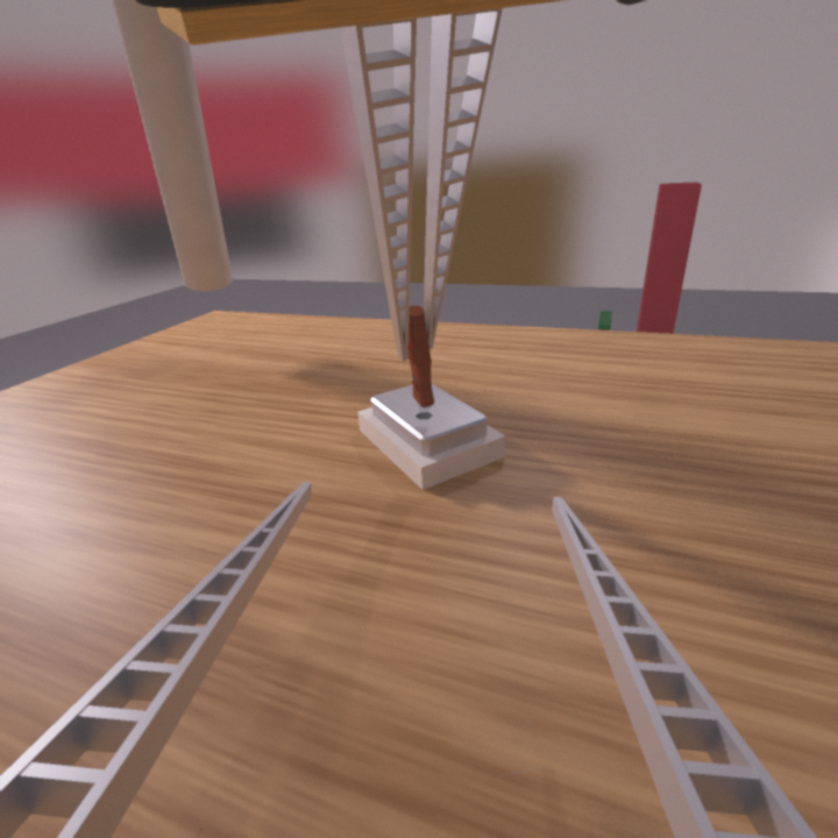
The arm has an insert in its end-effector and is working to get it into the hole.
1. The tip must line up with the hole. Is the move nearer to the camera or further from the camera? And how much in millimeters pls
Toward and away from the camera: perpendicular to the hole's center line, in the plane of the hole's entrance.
Further, 6 mm
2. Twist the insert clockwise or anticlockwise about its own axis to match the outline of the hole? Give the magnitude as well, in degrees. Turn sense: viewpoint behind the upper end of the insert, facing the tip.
Unclear from this view: somewhere between 23° clockwise and 10° anticlockwise. A closer look or another angle would help.
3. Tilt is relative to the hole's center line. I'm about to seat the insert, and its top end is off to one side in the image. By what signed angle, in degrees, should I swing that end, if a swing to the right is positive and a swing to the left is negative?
2°
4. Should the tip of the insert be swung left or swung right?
It should be swung left.
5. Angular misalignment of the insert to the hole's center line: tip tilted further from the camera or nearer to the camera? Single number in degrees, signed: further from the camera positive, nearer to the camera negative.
18
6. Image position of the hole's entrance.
(424, 415)
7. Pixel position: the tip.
(424, 406)
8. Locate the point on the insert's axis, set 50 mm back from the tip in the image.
(416, 325)
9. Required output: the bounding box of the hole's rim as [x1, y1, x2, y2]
[415, 411, 432, 419]
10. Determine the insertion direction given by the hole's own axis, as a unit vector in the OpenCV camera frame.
[0.06, 0.89, 0.45]
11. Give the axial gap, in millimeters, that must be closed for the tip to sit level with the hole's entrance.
8 mm
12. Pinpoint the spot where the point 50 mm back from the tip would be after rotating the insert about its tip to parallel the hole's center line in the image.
(419, 311)
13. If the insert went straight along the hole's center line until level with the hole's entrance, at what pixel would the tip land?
(425, 420)
